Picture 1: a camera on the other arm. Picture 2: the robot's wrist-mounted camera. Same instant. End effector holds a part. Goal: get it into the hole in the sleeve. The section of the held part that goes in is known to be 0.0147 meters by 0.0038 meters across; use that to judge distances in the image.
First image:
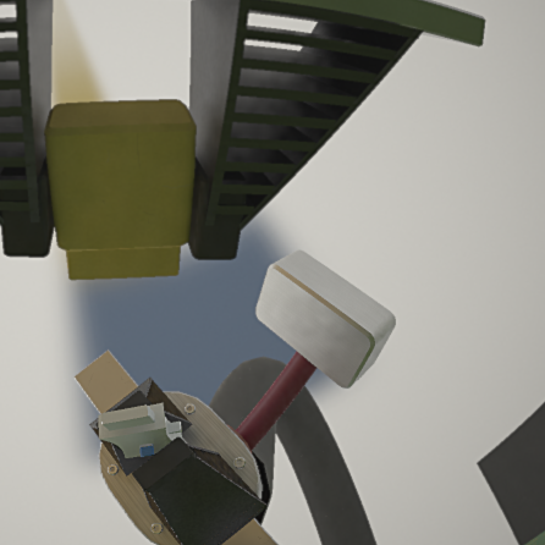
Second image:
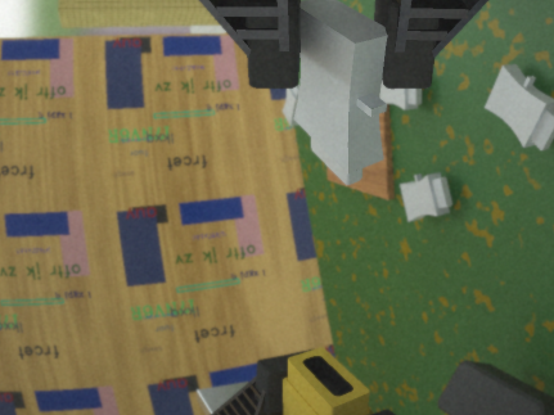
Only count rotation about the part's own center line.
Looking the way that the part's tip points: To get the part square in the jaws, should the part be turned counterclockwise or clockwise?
clockwise
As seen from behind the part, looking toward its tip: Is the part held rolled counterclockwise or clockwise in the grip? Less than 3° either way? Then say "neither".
counterclockwise
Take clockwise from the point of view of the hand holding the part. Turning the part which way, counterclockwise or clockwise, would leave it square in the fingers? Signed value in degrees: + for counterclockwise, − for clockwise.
-30.6
